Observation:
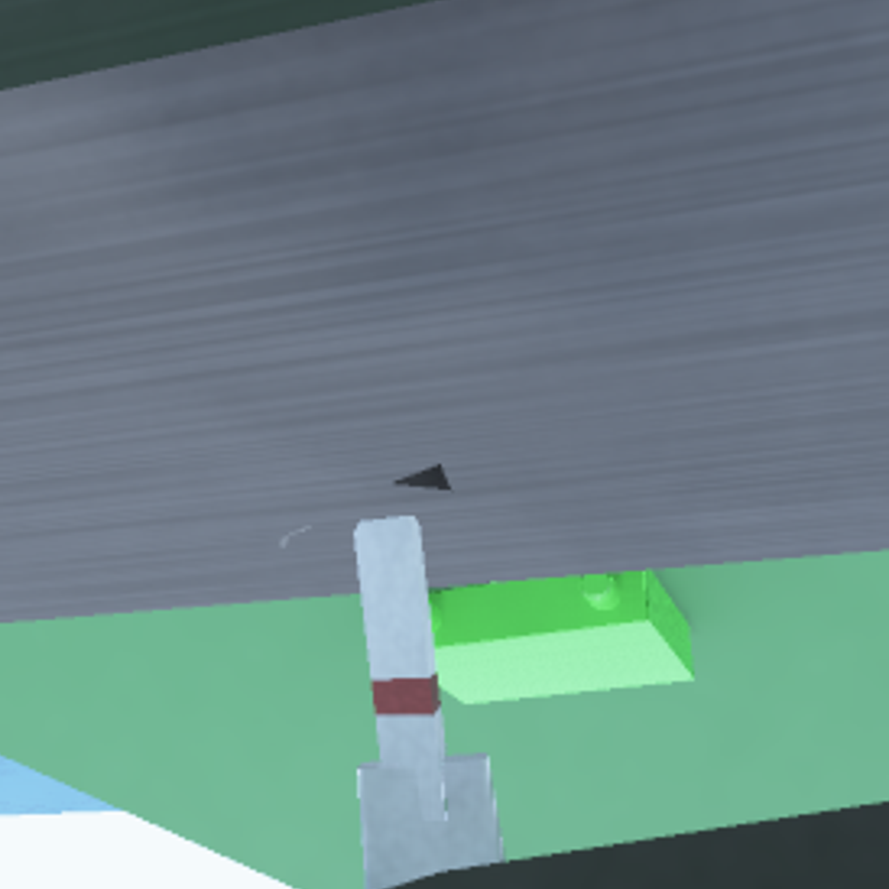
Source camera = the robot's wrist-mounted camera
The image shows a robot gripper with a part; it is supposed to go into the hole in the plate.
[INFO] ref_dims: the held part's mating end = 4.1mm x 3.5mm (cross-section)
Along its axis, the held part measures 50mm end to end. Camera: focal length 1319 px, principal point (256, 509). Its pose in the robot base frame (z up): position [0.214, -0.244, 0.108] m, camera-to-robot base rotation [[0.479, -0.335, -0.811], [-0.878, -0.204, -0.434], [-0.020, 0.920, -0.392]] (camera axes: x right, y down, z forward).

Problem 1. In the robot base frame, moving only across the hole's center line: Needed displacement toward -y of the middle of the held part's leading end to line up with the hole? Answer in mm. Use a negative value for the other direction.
15

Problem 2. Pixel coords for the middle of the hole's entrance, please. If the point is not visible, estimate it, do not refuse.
(427, 479)

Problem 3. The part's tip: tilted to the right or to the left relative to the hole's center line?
Left

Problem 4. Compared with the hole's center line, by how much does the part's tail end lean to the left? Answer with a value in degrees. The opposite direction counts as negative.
-5

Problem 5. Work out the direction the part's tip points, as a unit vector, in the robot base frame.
[0.25, 0.29, -0.92]

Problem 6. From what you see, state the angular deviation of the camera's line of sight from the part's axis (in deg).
89°

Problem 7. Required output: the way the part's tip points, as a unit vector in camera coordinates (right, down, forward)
[-0.11, -0.99, 0.03]

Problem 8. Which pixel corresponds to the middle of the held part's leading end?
(393, 517)

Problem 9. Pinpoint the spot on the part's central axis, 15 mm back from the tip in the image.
(425, 784)

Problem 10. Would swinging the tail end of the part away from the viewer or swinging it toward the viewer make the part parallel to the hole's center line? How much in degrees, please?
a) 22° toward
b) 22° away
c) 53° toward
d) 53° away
a

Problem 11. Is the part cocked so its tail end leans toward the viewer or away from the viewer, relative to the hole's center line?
Away

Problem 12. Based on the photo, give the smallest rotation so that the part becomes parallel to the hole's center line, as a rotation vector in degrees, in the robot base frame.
[-17, 15, 0]

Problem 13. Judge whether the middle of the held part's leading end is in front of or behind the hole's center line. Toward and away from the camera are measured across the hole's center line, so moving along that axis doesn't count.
In front

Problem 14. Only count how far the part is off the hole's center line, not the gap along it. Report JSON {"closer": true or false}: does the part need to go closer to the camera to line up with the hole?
{"closer": false}

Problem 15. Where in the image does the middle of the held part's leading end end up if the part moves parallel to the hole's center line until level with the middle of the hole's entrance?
(389, 329)

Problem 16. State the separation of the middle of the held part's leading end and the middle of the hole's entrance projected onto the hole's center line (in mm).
12 mm

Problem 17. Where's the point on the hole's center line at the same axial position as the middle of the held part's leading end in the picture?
(432, 635)
